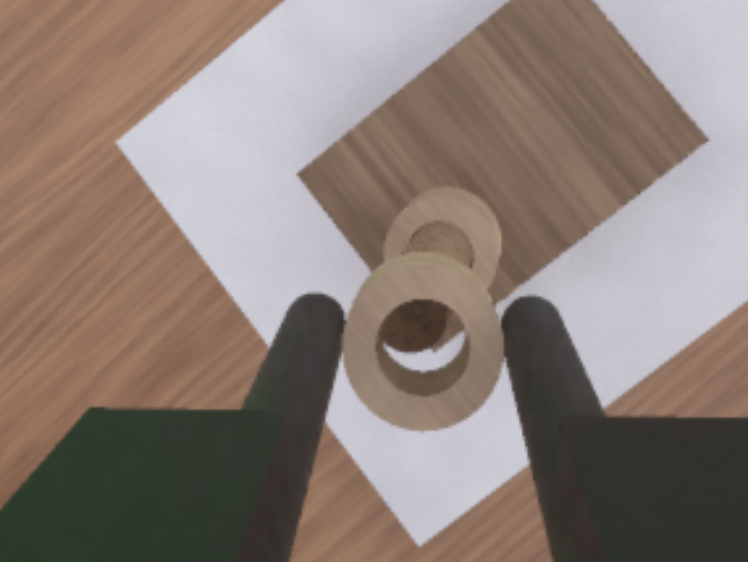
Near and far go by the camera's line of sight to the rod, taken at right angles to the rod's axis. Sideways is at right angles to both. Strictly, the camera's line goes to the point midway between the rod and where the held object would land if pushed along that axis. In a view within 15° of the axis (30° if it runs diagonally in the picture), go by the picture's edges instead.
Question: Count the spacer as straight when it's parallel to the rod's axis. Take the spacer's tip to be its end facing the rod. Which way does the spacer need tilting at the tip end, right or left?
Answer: Right
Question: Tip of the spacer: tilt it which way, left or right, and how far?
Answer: 5° to the right
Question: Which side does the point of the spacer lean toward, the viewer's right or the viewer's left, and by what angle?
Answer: The viewer's left, 5°
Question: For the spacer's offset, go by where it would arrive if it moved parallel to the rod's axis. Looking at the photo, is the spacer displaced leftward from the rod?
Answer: No
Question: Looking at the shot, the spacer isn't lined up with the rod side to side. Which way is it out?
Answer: Right
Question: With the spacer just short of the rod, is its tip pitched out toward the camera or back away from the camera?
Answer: Back away from the camera
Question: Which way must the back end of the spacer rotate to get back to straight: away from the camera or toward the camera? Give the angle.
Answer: Away from the camera, 8°
